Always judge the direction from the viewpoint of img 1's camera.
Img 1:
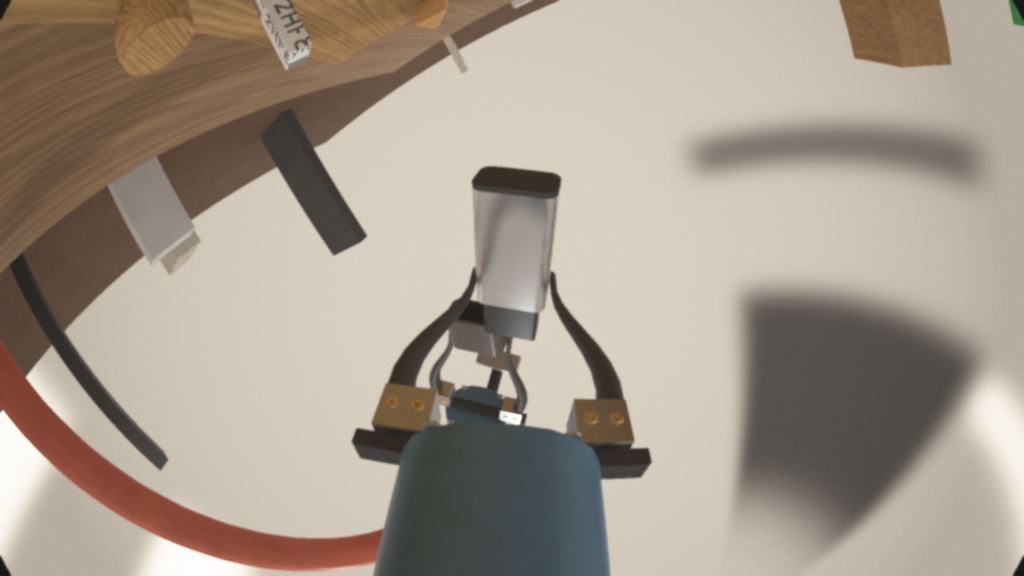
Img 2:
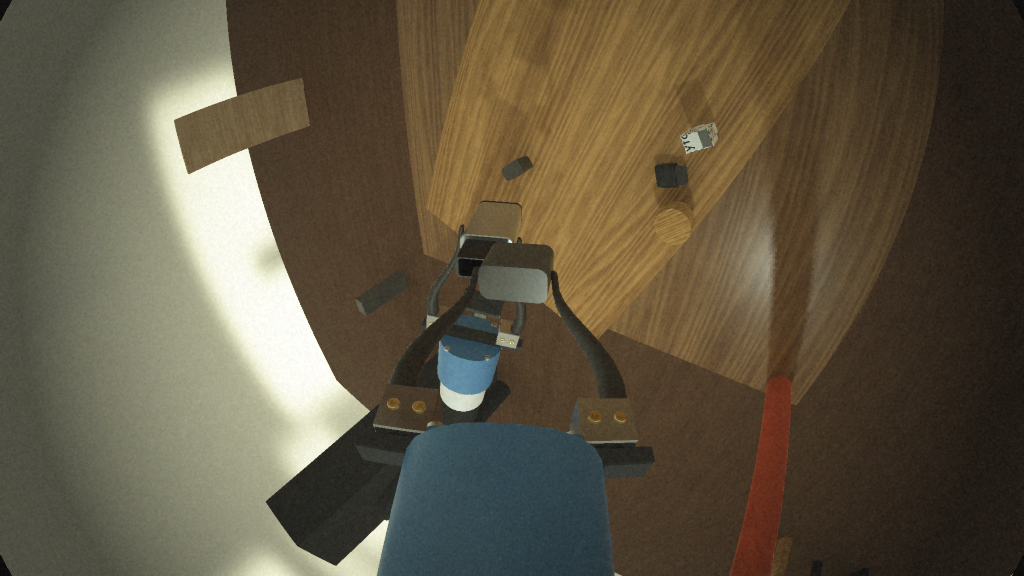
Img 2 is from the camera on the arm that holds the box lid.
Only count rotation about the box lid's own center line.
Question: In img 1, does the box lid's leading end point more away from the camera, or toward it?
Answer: toward
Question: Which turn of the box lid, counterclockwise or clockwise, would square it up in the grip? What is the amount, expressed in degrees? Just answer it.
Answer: 5° counterclockwise
